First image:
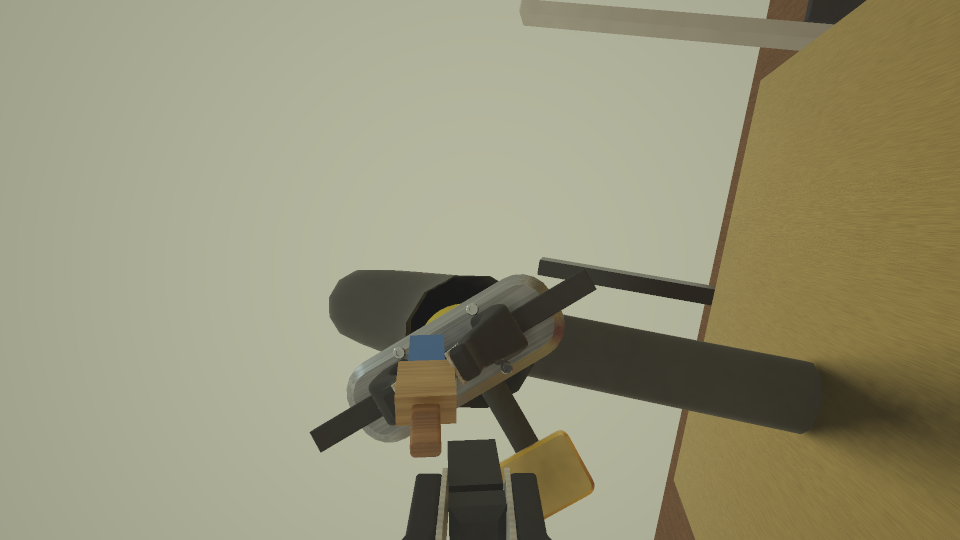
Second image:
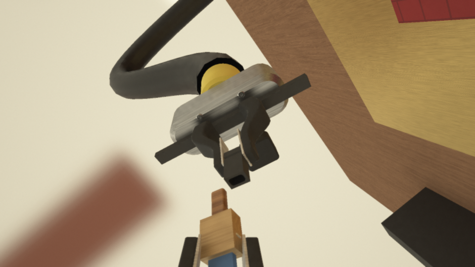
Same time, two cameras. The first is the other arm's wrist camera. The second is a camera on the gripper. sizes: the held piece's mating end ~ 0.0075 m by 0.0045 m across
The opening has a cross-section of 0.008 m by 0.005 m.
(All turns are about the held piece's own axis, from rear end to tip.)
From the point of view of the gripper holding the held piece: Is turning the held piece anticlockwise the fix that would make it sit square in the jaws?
no
